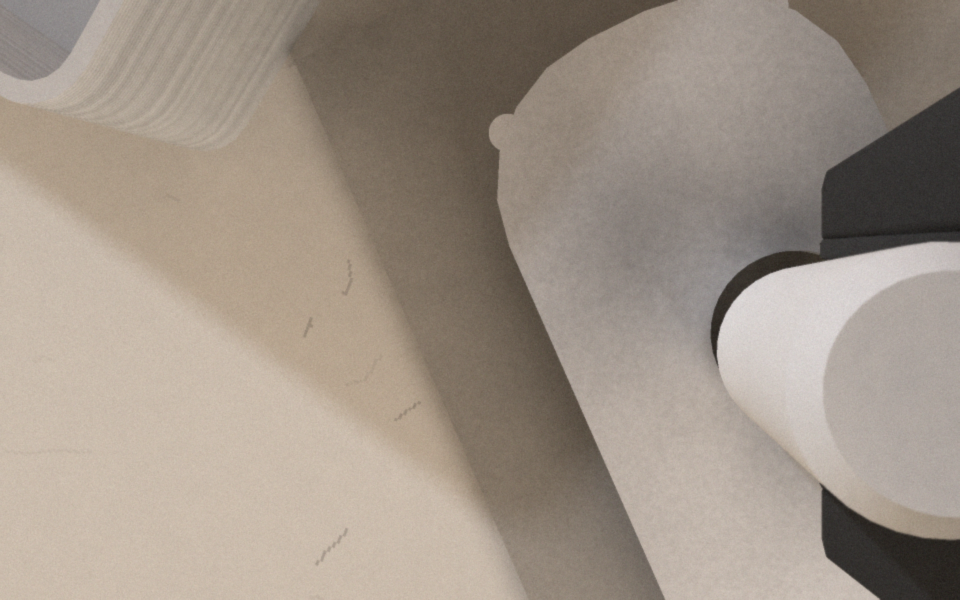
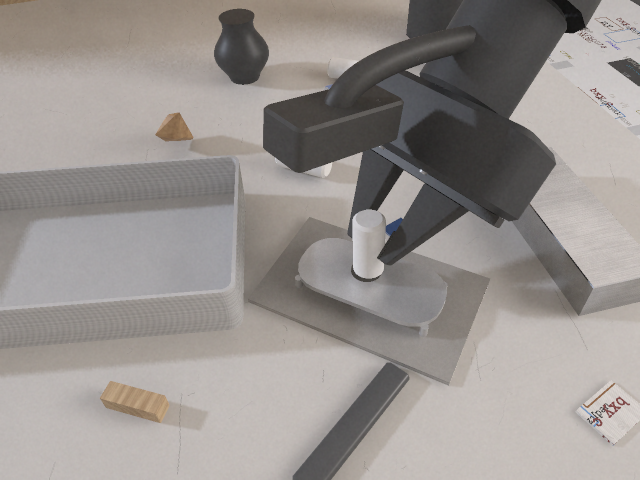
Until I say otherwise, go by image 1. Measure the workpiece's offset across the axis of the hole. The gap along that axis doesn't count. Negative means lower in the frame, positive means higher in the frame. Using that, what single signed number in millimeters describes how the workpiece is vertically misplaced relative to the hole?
-1.9 mm
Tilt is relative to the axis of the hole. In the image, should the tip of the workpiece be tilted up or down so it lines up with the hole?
up
